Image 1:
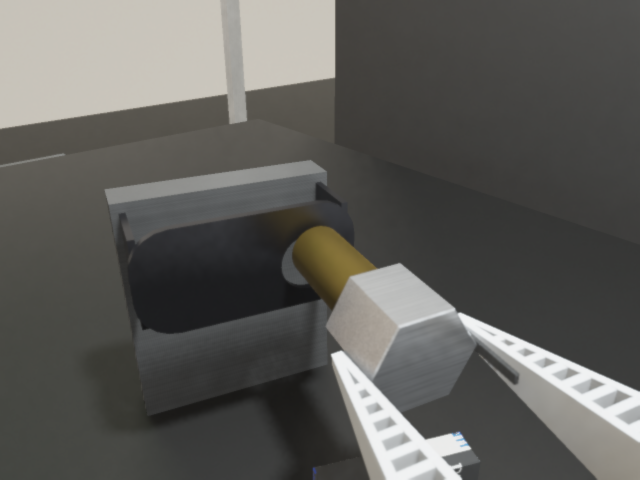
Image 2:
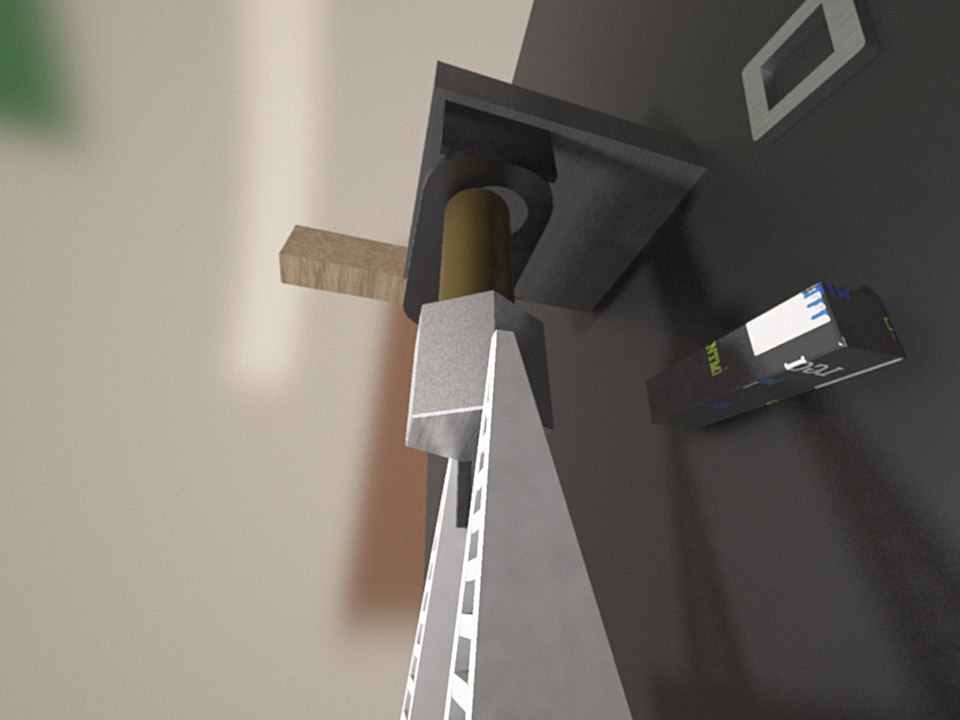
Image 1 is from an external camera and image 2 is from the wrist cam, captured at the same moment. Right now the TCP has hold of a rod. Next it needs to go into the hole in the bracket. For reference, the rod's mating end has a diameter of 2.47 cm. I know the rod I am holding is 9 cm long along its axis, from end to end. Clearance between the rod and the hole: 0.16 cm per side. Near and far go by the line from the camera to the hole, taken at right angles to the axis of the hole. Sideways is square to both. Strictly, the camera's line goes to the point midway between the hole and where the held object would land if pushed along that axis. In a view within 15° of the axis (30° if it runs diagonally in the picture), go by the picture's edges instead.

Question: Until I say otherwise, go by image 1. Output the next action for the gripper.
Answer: Shift the rod 6 mm left and 4 mm away from the camera. Then push it straight in.
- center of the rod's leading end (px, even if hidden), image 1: [315, 249]
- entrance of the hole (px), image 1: [309, 261]
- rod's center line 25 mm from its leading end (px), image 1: [339, 274]
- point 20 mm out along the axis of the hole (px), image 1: [327, 281]
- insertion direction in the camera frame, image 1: [-0.40, -0.40, 0.83]
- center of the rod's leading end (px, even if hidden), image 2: [477, 214]
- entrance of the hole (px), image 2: [492, 218]
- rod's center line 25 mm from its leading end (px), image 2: [477, 261]
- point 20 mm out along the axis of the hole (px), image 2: [493, 254]
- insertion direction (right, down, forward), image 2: [0.00, -0.85, 0.52]
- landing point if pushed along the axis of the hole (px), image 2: [477, 209]
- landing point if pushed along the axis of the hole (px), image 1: [313, 247]
